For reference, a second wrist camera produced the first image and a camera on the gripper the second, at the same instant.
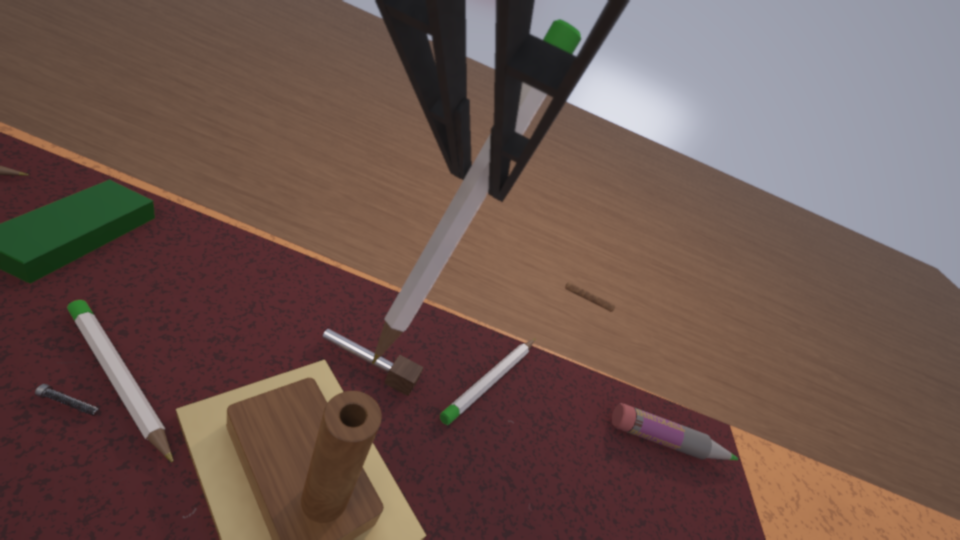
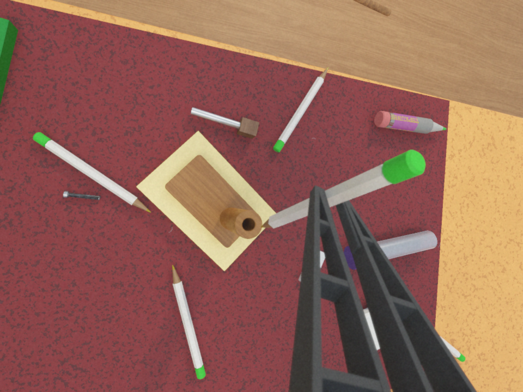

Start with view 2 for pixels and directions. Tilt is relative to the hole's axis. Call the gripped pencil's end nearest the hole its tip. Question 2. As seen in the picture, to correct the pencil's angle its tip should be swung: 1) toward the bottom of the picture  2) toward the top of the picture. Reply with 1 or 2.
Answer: 2
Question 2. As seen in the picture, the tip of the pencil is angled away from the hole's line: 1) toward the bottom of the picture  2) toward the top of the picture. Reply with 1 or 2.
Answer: 1
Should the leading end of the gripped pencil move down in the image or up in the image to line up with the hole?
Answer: Down
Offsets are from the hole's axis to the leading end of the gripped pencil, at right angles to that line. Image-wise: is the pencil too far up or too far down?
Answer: Too far up
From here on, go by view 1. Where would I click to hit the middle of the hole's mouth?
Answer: x=353, y=414
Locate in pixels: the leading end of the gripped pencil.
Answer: x=372, y=363
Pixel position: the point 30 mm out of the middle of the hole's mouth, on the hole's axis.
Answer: x=369, y=365
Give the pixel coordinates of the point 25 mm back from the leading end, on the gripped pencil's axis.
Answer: x=406, y=305
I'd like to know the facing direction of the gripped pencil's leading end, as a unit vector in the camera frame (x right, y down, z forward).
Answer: [-0.50, 0.80, 0.33]
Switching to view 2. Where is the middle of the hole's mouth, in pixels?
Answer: x=248, y=224
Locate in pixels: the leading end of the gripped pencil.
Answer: x=261, y=226
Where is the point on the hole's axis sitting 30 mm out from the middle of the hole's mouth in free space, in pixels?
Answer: x=260, y=228
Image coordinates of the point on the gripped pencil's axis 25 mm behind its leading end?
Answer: x=280, y=219
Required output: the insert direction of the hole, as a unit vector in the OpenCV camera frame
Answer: [-0.28, 0.01, 0.96]
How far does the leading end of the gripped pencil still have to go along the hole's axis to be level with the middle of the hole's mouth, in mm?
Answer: 30.6 mm
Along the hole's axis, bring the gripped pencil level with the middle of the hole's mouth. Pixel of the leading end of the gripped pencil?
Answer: x=249, y=223
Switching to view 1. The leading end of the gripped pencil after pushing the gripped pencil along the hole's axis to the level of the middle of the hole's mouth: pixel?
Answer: x=356, y=413
